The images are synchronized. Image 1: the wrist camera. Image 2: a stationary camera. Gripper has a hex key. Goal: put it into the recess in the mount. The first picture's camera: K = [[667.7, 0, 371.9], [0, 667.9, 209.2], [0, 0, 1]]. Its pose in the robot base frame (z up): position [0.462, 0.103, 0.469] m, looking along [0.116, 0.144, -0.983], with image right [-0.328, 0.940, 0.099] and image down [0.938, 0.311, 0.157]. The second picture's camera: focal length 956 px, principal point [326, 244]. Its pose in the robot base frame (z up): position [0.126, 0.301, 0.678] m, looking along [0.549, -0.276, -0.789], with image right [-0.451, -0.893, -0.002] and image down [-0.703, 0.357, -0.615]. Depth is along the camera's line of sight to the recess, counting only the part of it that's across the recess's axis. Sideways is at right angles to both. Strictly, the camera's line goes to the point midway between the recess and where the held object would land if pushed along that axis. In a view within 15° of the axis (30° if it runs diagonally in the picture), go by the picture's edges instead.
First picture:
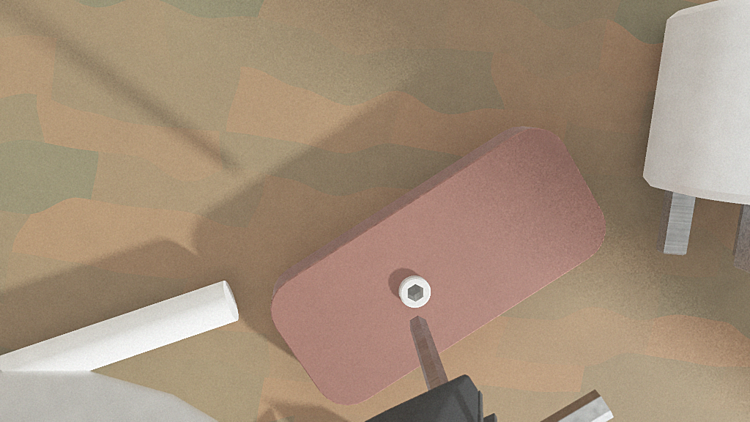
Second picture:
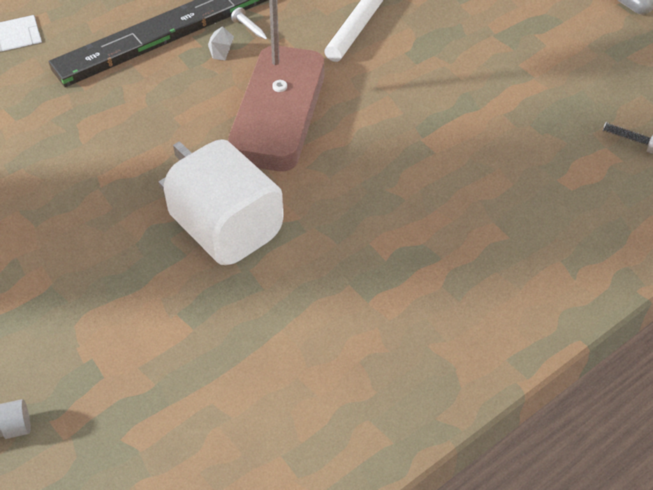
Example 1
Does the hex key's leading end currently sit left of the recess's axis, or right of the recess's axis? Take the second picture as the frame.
Left

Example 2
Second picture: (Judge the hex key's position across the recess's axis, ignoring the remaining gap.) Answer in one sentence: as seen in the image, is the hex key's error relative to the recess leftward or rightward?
Its error is leftward.

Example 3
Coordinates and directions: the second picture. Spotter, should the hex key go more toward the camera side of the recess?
Yes

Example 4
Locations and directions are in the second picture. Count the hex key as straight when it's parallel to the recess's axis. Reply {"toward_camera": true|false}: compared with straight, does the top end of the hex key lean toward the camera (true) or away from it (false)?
{"toward_camera": false}

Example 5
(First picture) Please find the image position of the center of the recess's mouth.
[415, 292]

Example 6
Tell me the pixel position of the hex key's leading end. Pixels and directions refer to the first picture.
[417, 323]

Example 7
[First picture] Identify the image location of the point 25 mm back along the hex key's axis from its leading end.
[432, 369]

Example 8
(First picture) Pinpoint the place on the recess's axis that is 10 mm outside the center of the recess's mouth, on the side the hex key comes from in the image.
[422, 304]

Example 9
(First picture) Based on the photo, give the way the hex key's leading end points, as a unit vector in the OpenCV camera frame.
[-0.05, -0.19, 0.98]

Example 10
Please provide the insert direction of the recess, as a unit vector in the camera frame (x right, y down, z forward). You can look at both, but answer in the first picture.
[-0.10, -0.16, 0.98]

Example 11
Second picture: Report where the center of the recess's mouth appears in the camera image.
[279, 84]

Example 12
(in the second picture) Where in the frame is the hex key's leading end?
[275, 63]

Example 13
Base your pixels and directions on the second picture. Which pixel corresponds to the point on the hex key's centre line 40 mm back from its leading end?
[273, 2]

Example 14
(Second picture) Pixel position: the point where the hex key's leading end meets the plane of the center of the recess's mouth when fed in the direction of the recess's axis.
[276, 79]

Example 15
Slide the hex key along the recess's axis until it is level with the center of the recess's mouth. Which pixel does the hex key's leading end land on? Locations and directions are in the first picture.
[409, 308]

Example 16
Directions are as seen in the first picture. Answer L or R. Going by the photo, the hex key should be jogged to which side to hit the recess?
R

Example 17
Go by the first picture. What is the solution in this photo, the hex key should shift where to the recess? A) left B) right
B
